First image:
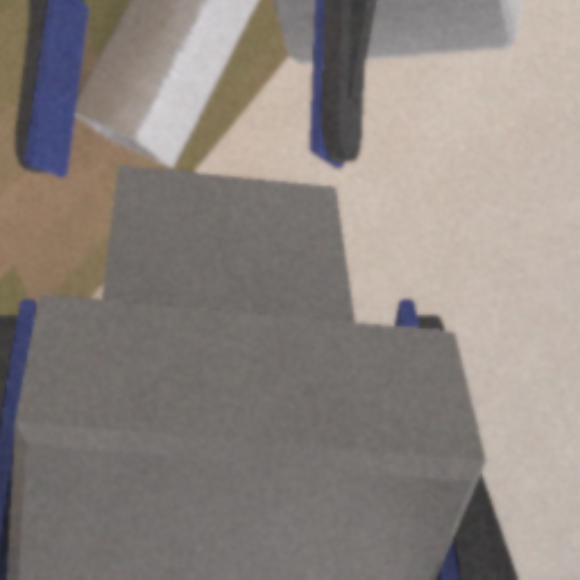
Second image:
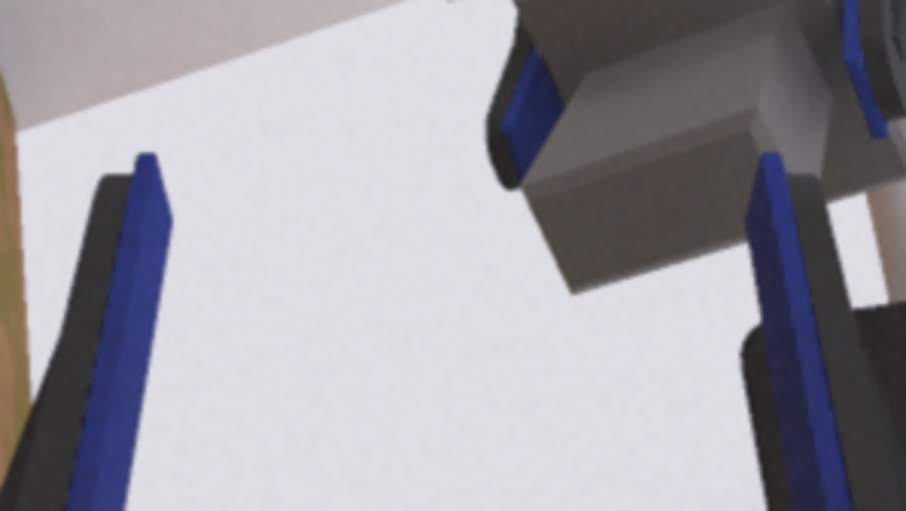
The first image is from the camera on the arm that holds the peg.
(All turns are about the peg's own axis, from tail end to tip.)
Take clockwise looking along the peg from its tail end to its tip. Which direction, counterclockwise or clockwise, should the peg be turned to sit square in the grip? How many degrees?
counterclockwise, 8°

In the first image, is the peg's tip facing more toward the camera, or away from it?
away
